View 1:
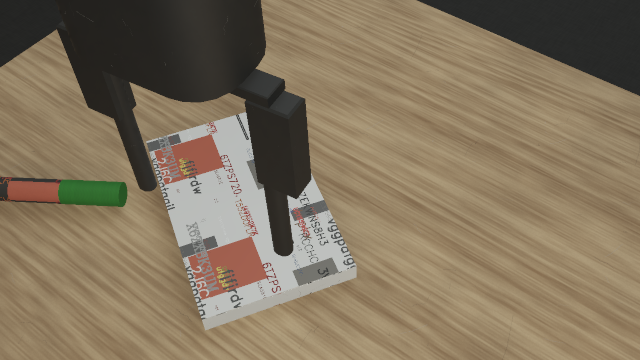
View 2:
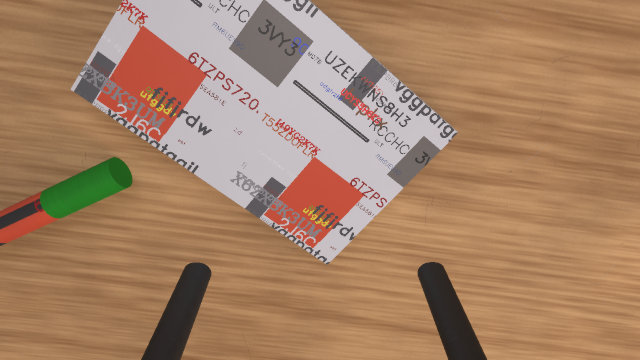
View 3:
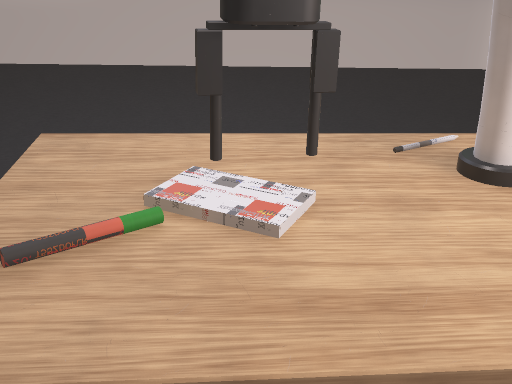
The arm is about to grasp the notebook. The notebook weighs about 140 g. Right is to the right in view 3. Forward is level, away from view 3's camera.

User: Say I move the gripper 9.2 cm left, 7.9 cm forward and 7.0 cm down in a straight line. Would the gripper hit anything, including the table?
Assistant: Yes.
